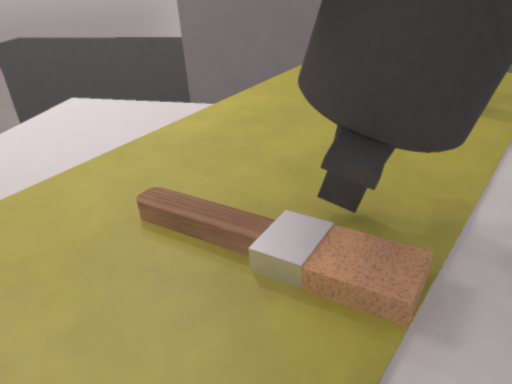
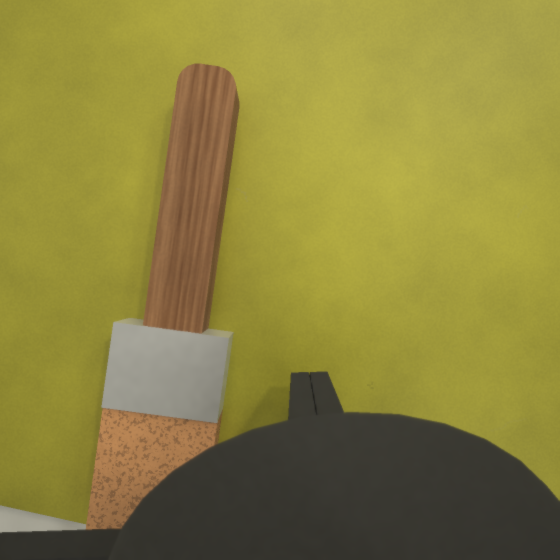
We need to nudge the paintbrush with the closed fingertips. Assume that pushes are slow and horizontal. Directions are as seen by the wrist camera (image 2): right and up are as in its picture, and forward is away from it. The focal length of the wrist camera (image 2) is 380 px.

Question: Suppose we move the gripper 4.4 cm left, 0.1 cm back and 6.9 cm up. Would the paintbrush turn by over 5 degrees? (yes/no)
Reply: yes

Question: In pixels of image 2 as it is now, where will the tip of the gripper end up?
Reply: [170, 181]

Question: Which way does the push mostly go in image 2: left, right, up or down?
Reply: up

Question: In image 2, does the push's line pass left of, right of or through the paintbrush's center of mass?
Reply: Right of it
